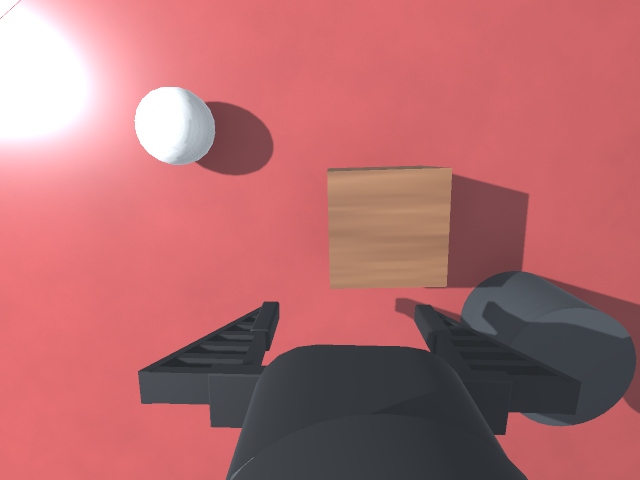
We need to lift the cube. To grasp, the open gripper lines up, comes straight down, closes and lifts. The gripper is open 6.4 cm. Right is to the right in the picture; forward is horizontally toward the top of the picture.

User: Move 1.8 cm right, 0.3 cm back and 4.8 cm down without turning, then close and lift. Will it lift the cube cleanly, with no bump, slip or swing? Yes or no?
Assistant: No

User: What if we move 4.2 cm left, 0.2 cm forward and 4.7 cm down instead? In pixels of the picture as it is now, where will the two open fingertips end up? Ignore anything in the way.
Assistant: (219, 275) and (326, 277)

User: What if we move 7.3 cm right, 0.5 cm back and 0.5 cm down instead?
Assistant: (430, 316) and (562, 319)
